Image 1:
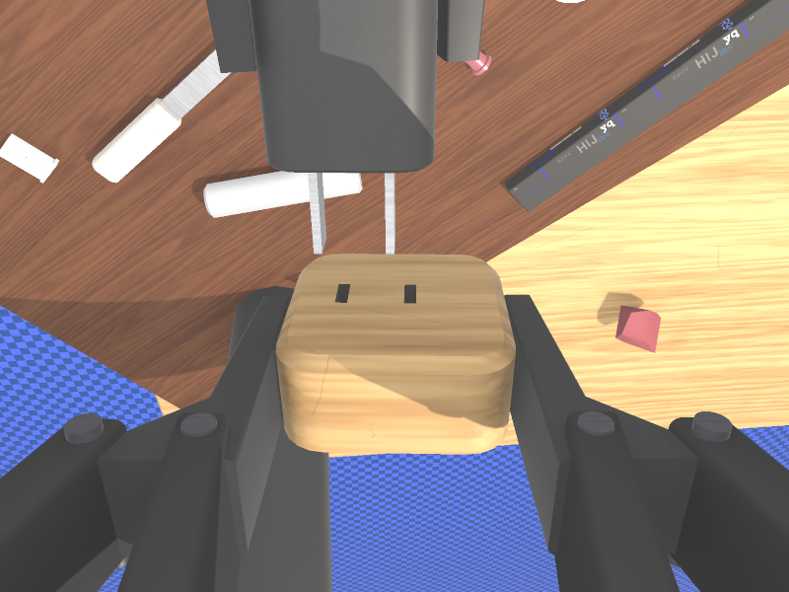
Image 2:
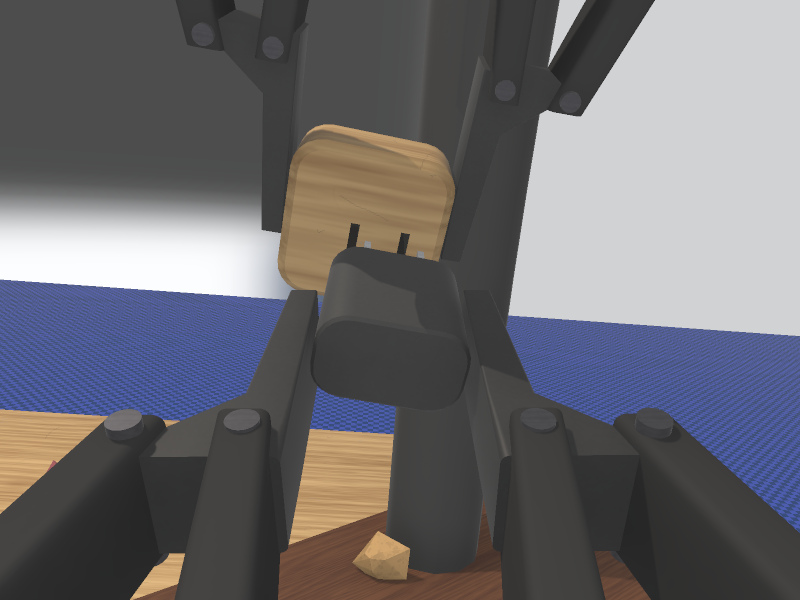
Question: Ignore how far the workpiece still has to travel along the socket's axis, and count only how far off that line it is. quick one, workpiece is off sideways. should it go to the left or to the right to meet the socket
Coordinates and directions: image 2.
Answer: to the left
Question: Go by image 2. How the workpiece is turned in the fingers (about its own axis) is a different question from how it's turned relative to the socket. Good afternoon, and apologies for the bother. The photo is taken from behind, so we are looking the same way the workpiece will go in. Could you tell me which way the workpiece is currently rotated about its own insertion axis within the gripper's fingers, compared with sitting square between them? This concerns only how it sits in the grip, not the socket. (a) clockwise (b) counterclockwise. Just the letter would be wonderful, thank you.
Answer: a
